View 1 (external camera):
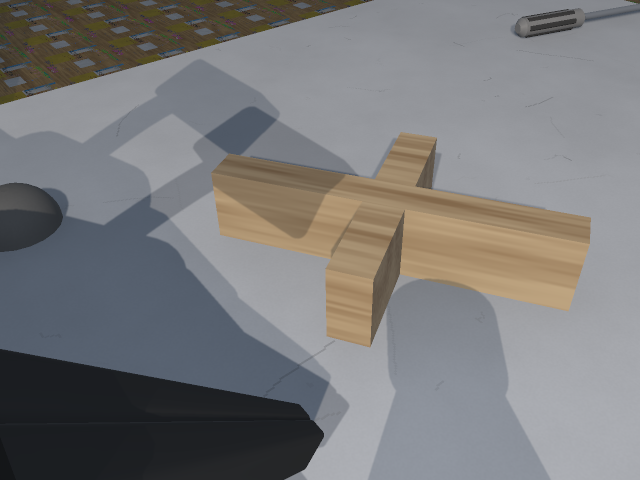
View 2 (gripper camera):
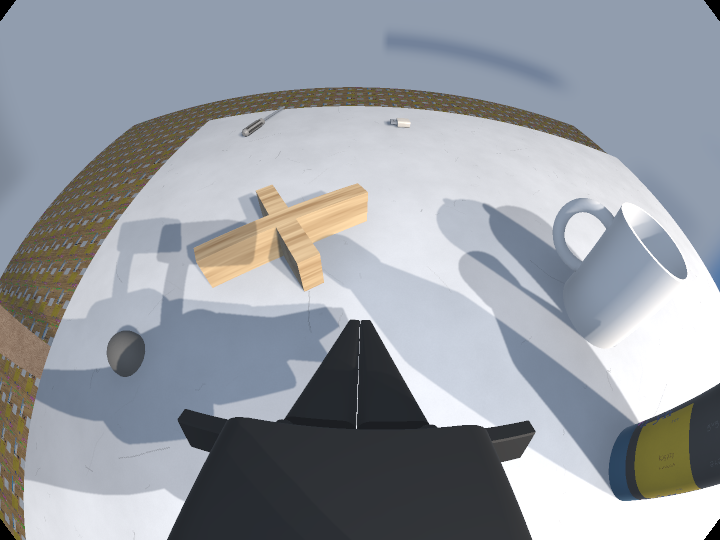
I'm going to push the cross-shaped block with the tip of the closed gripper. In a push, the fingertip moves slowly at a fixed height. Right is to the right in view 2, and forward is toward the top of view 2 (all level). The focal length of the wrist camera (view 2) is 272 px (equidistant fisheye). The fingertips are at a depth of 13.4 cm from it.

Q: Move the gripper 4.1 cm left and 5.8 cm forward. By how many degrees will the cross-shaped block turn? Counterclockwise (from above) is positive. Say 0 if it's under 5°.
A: 0
